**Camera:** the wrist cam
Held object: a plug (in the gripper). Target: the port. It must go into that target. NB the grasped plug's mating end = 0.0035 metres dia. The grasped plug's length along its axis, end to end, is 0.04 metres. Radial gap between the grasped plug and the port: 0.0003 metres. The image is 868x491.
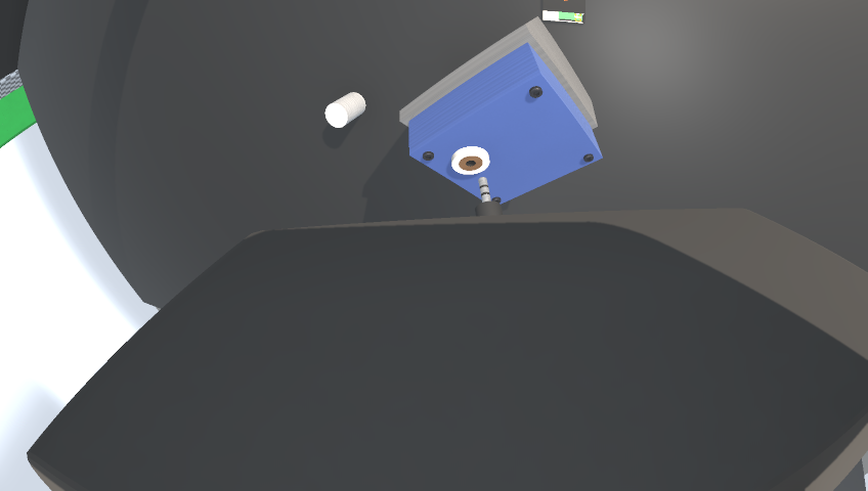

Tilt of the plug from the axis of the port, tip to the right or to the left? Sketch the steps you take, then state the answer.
Tip at (482, 178)
10 mm back along its center line: (486, 199)
If it were straight, that would be at (485, 199)
The difference has a component of 1.1 px to the right
At about 2.56 px/mm, that's 1.1 / 2.56 = 0.4 mm
Its tail end leans asin(0.4 / 10) = 2° that way, so its tip points to the left
Answer: Left
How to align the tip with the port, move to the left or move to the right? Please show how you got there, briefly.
Tip at (482, 178), port at (470, 163)
Gap along the axis ≈ 8.1 mm
Pushed straight in, it lands at (480, 163)
Its miss has a component of 9.2 px to the right
Scale that way ≈ 2.4 px/mm
Offset = 9.2 / 2.4 = 3.8 mm
Answer: Left
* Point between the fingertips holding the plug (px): (490, 234)
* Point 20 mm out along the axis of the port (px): (475, 204)
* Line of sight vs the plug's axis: 55°
